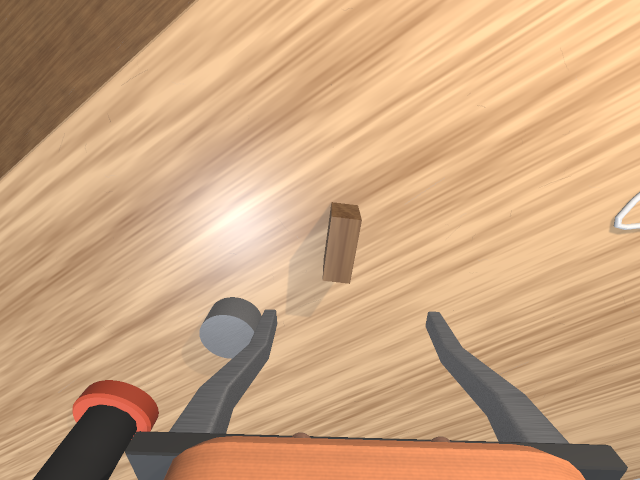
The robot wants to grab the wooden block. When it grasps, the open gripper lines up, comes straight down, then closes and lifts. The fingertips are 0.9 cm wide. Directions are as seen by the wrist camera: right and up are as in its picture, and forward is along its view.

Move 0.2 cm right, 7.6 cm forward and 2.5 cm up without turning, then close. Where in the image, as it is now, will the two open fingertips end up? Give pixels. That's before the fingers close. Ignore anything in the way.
(294, 256) and (390, 257)

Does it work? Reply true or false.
false
